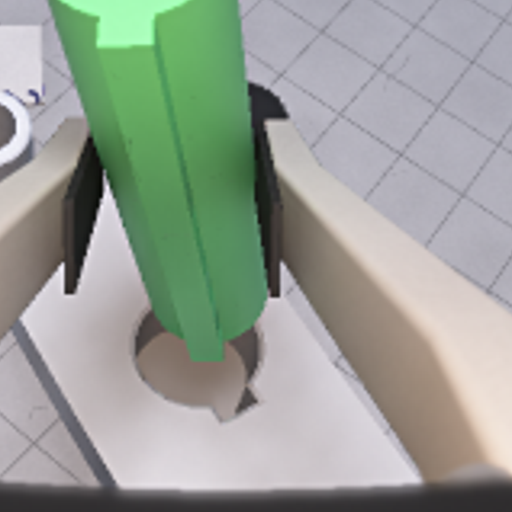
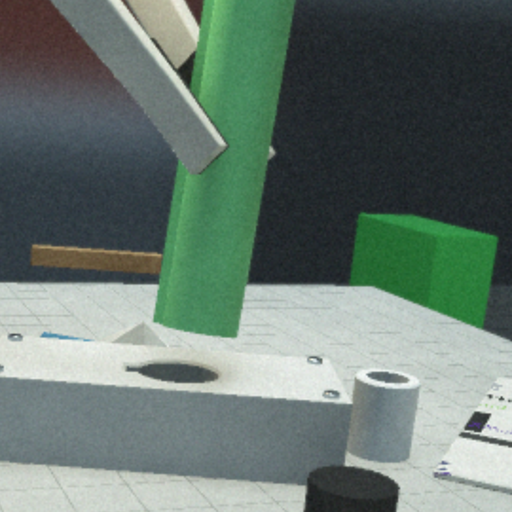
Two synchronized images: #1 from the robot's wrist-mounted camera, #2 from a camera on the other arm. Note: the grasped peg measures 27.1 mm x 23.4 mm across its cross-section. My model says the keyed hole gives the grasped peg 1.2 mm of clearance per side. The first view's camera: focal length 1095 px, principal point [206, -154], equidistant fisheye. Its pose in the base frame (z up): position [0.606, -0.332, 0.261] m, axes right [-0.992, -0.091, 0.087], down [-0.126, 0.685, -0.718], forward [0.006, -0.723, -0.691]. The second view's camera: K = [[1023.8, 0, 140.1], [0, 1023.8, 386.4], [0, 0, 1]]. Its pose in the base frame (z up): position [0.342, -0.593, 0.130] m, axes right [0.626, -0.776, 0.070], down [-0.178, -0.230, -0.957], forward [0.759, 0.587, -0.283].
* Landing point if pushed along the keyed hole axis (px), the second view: [195, 375]
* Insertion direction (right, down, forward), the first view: [-0.09, 0.72, 0.69]
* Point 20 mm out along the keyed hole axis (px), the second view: [183, 308]

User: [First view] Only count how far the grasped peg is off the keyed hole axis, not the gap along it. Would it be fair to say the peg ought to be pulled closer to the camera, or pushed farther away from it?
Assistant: pulled

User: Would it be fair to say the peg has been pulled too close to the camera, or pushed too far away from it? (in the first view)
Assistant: pushed
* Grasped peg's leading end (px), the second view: [199, 331]
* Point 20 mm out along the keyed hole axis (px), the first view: [206, 311]
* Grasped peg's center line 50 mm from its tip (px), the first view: [182, 172]
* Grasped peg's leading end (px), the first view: [208, 289]

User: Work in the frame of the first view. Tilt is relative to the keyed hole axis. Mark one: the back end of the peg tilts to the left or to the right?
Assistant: left

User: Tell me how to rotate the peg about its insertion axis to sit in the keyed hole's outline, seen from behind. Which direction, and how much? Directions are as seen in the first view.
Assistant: Counterclockwise, 32 degrees

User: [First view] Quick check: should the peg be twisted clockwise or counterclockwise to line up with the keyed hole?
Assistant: counterclockwise
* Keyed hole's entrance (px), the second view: [178, 370]
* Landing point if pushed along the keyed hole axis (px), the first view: [202, 315]
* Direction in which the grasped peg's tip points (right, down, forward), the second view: [-0.16, 0.98, 0.14]

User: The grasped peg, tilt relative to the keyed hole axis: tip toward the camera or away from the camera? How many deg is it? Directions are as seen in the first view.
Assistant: Away, 3°

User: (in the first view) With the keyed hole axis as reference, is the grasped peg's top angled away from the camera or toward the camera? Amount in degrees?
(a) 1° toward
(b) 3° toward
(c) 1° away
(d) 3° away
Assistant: b
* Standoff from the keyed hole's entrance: 14.3 mm
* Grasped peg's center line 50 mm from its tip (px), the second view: [227, 167]
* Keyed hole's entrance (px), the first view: [198, 345]

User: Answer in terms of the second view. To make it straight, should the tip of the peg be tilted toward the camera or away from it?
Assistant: The tip should be tilted 9° away from the camera.

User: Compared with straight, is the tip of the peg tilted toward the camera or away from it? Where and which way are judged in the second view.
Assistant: The tip is tilted 9° toward the camera.

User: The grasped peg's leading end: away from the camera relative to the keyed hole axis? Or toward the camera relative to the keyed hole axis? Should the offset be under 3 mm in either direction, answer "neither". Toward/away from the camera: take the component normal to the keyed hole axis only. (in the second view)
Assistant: Toward

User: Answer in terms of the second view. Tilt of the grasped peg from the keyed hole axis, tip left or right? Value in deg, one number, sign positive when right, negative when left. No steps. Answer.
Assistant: -4
